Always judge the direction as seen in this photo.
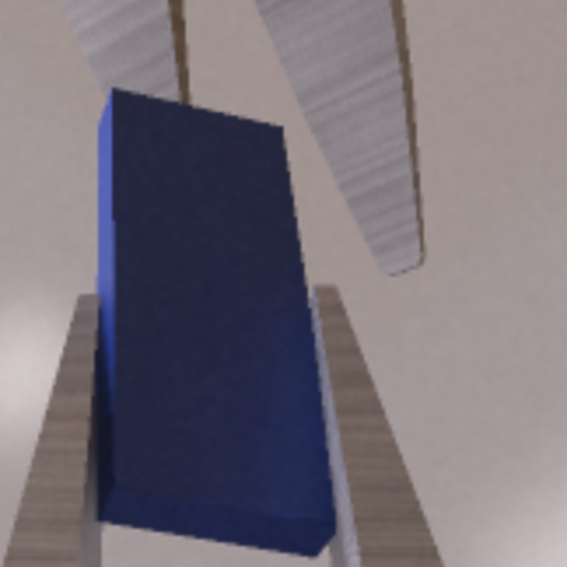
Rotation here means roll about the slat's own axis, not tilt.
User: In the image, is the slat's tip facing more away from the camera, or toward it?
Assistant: Away
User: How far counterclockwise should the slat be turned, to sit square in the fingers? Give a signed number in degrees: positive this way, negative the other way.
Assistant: 20.6
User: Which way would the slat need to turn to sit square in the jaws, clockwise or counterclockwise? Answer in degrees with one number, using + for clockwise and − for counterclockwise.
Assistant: -20.6
